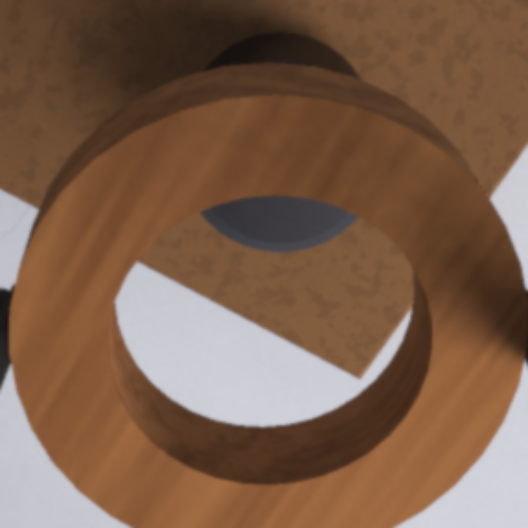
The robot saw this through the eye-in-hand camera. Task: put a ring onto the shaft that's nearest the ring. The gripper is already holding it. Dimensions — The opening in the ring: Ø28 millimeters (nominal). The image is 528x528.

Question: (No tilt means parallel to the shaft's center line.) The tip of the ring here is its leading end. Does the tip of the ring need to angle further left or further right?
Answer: Further right
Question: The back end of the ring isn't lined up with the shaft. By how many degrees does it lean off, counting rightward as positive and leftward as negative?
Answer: +2°
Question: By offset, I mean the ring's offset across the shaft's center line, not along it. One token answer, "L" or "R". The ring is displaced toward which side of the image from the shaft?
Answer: L
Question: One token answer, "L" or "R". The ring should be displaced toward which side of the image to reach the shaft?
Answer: R
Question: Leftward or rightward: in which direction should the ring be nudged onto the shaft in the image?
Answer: Rightward
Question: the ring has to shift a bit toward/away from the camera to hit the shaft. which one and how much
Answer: toward, 0.8 mm
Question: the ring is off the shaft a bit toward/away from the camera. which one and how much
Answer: away, 0.8 mm
